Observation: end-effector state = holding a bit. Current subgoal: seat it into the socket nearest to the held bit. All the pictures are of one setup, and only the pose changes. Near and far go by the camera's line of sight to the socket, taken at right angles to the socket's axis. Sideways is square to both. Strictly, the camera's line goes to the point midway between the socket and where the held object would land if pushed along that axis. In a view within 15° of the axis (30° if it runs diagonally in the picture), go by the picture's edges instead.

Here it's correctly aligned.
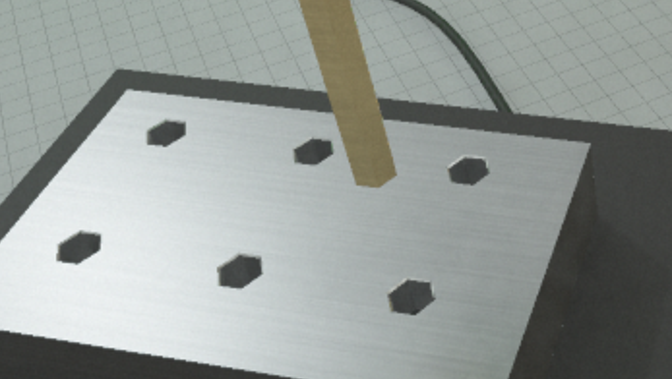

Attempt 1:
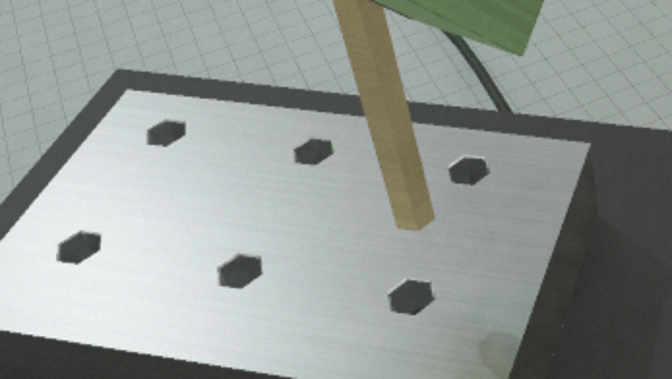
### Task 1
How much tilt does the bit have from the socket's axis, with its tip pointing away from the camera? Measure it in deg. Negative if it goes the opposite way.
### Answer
1

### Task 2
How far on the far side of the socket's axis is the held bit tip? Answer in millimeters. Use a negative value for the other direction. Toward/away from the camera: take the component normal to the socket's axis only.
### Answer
1.0

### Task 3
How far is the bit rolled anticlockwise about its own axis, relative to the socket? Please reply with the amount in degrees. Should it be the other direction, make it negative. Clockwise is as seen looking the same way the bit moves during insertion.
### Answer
0

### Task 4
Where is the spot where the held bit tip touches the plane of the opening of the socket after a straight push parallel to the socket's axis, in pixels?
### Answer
(432,283)

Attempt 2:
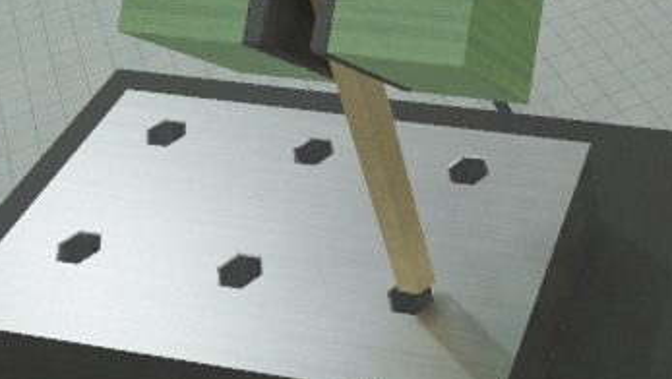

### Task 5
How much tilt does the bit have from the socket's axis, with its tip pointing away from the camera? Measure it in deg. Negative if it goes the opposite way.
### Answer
0

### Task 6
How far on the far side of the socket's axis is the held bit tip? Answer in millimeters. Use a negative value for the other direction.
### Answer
0.0

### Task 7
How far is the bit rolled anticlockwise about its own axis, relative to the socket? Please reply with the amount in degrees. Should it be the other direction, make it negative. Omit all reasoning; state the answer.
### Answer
-2

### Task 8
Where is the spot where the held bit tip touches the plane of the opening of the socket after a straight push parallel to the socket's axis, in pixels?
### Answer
(419,293)

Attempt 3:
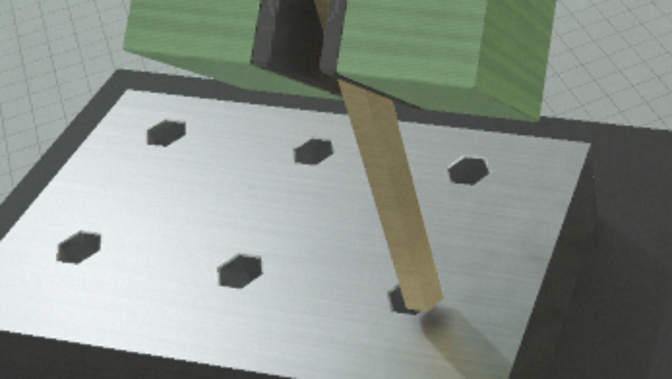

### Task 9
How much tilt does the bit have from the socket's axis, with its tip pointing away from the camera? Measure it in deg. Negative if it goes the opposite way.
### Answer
0

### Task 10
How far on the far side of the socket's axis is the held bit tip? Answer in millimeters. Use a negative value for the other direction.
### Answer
-2.9

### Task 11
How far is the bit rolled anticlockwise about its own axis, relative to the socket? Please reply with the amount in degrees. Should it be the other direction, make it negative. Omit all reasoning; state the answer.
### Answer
0

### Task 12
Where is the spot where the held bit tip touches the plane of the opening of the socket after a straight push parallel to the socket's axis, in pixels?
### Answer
(427,308)

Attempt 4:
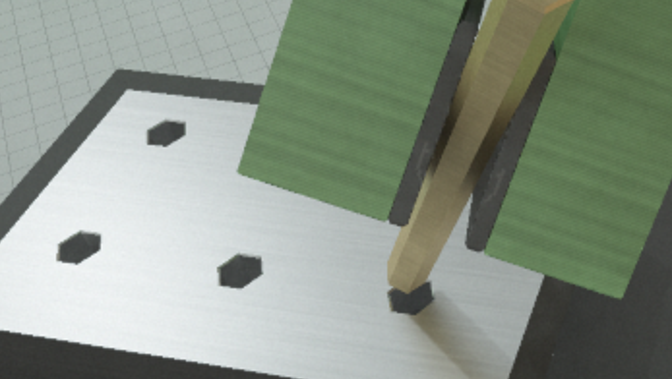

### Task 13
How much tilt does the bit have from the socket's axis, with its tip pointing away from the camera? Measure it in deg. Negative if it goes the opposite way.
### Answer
28

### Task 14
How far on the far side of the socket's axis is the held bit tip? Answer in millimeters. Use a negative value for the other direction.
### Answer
1.4

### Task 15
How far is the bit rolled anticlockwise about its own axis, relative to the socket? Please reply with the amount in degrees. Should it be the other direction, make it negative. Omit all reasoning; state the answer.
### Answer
-7

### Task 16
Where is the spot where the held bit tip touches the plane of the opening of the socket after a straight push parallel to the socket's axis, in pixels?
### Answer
(409,287)

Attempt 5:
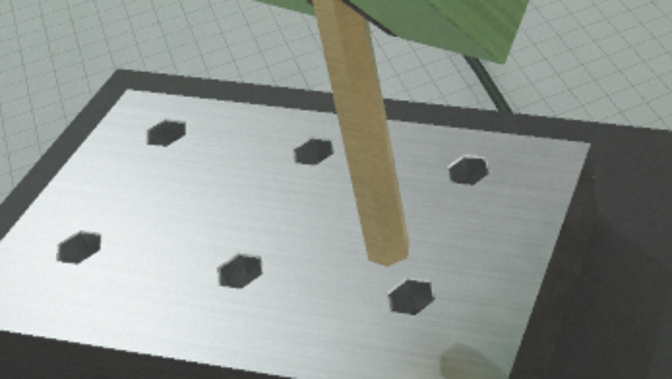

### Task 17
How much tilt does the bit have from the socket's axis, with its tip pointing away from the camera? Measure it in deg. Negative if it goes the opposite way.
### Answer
-7

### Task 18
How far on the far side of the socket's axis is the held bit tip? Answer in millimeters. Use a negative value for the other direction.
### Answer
-1.6

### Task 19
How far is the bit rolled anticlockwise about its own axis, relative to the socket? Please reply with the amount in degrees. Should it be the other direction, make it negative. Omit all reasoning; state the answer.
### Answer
-12

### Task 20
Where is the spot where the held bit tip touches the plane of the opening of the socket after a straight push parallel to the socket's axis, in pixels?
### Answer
(405,307)

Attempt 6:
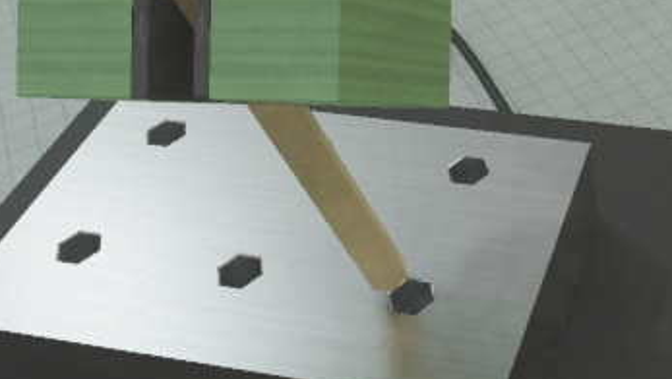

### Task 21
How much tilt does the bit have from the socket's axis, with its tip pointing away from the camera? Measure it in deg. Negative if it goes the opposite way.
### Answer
2

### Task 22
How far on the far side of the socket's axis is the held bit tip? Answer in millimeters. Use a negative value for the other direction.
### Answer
2.0

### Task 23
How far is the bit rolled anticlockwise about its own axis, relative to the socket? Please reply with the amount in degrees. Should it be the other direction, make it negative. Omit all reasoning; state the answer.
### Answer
0

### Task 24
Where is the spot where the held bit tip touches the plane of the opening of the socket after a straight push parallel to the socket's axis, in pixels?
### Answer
(393,289)

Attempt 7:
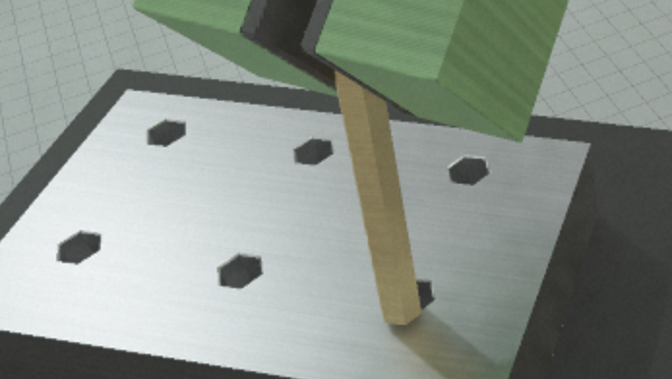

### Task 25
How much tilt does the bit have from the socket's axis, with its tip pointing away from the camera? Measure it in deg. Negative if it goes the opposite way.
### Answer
-5

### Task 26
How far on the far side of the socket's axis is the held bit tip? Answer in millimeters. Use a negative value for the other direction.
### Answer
-2.6

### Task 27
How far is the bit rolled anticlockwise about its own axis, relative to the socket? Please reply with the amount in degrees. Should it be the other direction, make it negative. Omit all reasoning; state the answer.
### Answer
4

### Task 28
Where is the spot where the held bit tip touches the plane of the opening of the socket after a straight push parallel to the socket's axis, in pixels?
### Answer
(402,314)
